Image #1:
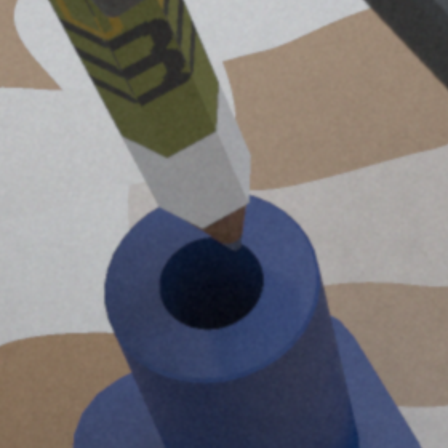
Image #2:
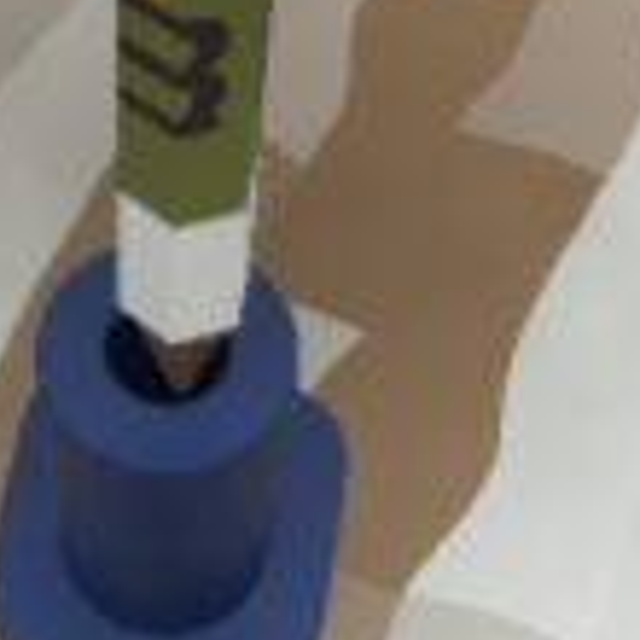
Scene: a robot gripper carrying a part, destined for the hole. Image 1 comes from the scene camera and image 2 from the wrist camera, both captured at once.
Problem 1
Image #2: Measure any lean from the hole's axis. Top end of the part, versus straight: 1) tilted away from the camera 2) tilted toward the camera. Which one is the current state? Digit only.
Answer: 1
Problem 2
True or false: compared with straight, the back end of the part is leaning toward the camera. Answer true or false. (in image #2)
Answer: false
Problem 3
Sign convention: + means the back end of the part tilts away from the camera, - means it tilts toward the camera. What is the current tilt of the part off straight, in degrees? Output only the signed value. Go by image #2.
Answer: +4.5
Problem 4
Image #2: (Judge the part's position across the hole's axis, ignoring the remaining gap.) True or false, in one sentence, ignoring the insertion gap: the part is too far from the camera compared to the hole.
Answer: False, it is not too far from the camera.
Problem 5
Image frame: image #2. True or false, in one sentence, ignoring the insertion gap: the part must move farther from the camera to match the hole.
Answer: True, it must move farther from the camera.
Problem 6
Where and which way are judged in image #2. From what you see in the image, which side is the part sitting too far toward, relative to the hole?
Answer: The right
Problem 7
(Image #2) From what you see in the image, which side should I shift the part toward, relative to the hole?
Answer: The left
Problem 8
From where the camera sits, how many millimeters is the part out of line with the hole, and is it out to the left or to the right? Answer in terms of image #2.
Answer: 1 mm, to the right
